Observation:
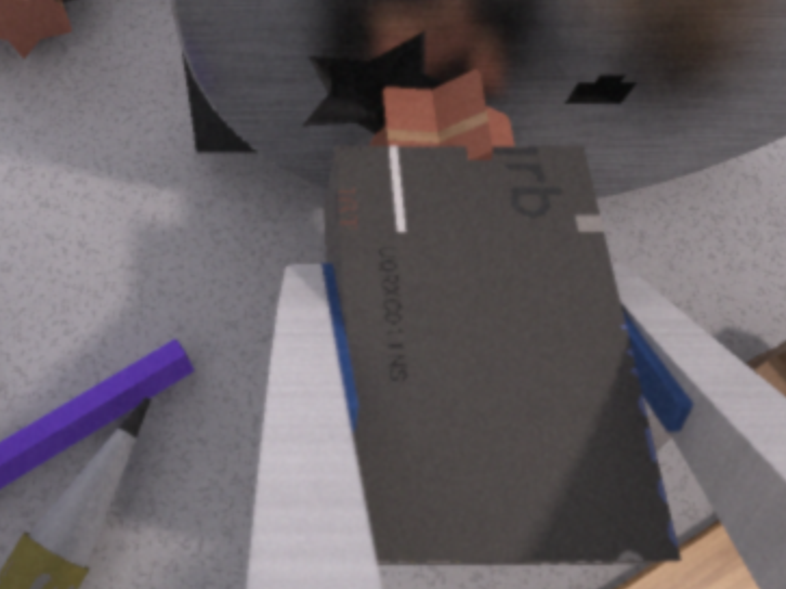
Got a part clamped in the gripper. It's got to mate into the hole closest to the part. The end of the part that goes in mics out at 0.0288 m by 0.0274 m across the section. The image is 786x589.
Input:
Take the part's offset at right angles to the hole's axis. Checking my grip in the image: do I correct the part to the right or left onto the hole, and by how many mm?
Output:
Left, 10.8 mm
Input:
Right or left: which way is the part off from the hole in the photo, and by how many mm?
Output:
Right, 10.8 mm
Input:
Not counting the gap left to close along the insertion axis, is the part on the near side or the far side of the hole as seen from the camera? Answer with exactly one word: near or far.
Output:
far
